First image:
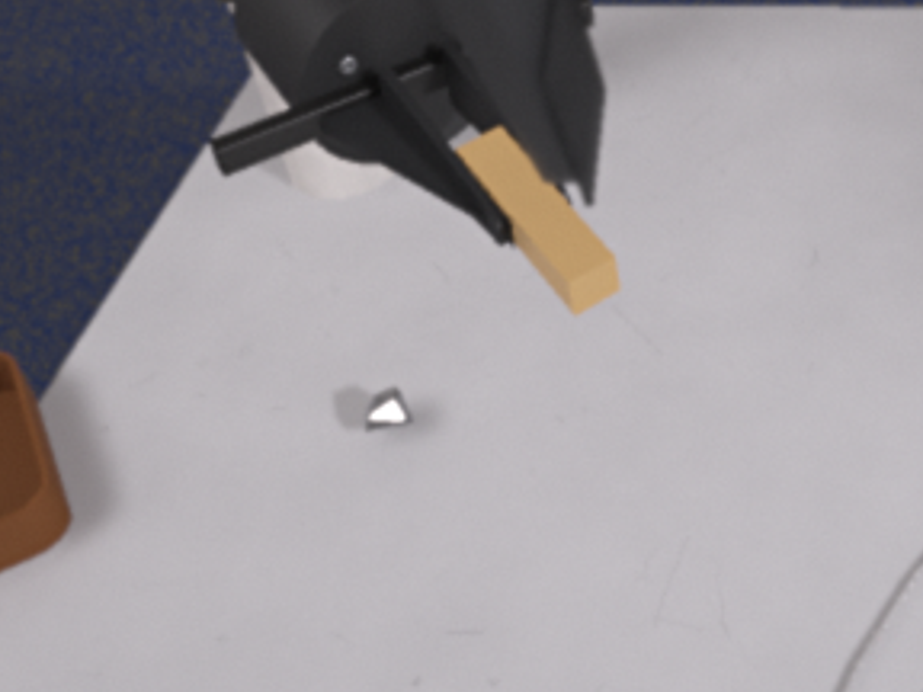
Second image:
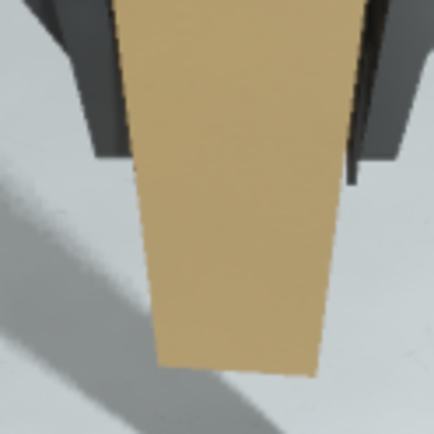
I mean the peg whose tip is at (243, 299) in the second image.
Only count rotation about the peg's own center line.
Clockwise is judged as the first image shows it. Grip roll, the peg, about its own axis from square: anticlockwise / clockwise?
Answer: Anticlockwise
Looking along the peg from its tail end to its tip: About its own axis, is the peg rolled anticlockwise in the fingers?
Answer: No
